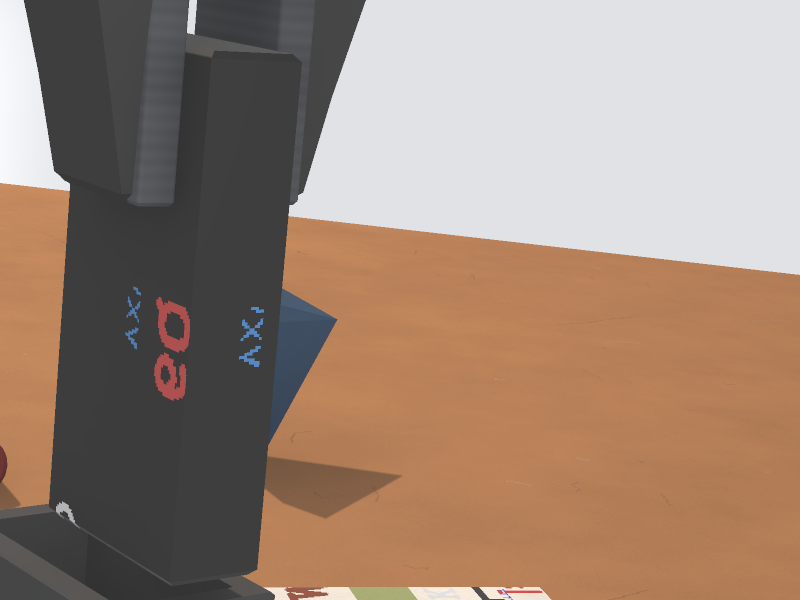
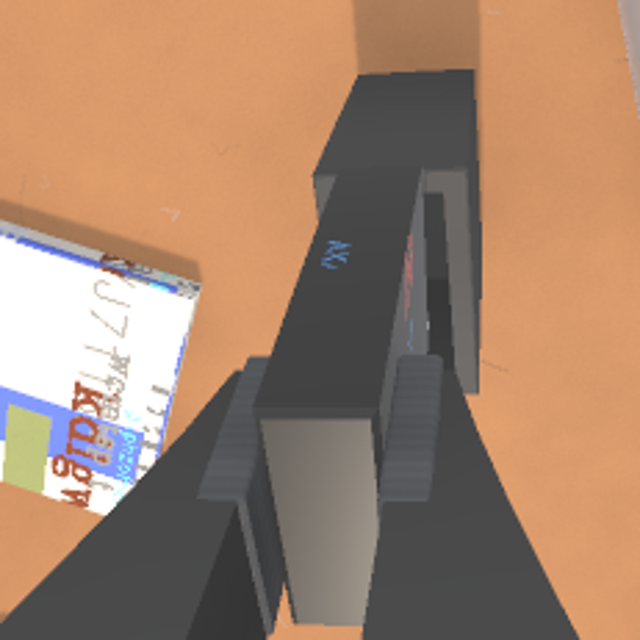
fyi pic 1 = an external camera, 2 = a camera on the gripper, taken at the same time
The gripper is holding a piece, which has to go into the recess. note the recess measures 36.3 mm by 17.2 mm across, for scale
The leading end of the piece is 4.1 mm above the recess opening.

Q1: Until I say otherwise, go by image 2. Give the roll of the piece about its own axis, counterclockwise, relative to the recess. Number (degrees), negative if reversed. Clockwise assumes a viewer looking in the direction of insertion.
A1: -2
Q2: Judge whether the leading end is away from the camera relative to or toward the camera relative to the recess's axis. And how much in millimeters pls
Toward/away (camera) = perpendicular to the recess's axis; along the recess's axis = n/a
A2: Toward, 8 mm
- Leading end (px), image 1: [149, 543]
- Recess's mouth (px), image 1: [103, 553]
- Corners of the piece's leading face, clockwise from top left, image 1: [57, 514], [129, 505], [247, 574], [171, 586]
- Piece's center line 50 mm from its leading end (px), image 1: [178, 166]
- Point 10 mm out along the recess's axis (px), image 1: [109, 482]
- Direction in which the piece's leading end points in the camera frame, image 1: [-0.10, 0.98, 0.19]
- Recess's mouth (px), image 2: [399, 291]
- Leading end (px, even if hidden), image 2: [386, 255]
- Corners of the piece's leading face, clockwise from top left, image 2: [346, 170], [417, 169], [423, 334], [358, 334]
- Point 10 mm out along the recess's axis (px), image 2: [394, 321]
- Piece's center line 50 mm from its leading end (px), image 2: [347, 442]
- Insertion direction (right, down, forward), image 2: [0.00, -0.59, 0.81]
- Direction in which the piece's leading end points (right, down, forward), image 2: [0.00, -0.59, 0.81]
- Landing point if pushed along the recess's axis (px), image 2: [388, 244]
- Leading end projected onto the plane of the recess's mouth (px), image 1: [146, 573]
